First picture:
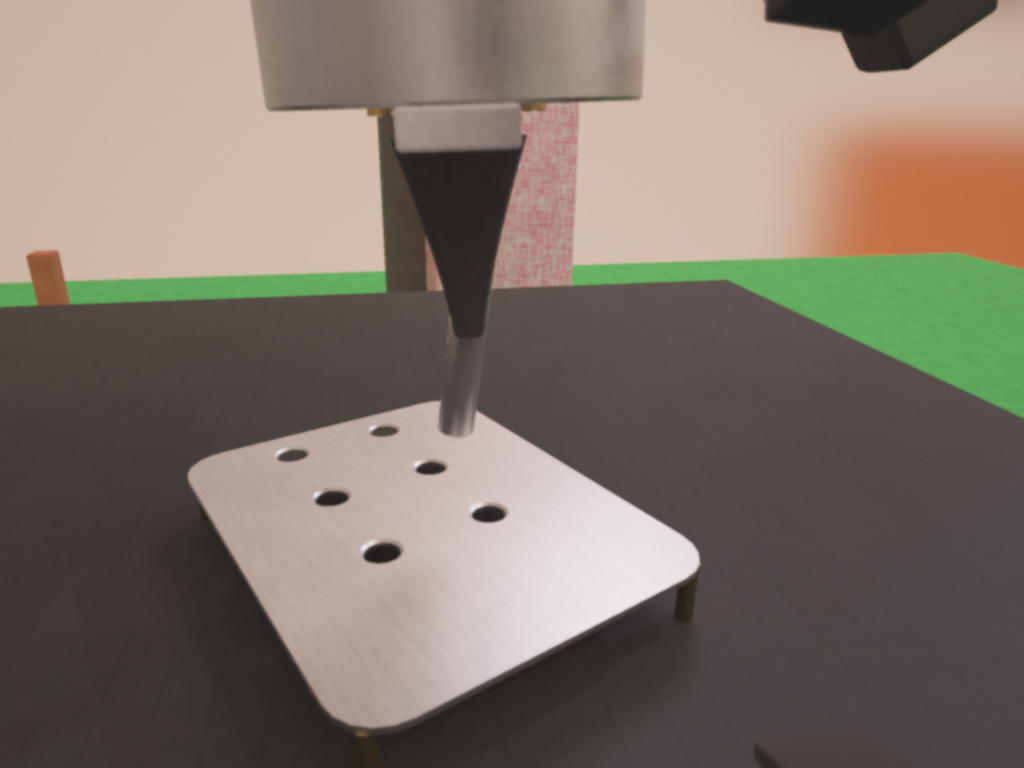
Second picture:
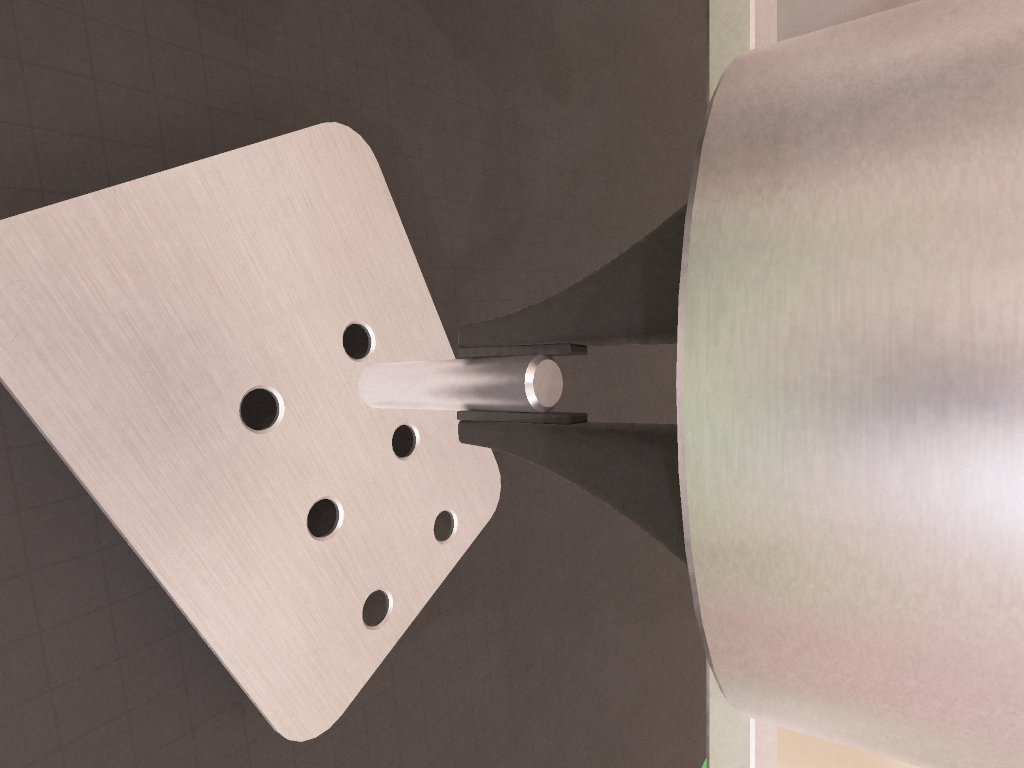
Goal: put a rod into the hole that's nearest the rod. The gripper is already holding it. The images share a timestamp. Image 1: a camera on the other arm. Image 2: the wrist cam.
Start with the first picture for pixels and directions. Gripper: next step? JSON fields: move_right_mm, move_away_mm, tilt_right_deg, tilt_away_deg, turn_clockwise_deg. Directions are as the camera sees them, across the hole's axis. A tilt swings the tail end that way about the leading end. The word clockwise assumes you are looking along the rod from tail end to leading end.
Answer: {"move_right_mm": 9.1, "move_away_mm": 5.6, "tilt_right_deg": -7, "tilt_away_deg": 0, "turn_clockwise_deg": 0}
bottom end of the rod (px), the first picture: (455, 432)
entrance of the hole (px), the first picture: (488, 512)
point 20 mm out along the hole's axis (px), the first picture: (488, 450)
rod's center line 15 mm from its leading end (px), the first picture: (461, 380)
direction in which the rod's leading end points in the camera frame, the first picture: [-0.13, 0.92, 0.36]
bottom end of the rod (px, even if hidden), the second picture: (374, 385)
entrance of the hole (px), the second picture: (262, 409)
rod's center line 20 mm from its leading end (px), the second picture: (434, 385)
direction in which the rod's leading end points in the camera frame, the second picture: [-0.74, 0.01, 0.67]
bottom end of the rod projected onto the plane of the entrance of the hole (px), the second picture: (296, 386)
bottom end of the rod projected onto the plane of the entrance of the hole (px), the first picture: (456, 523)
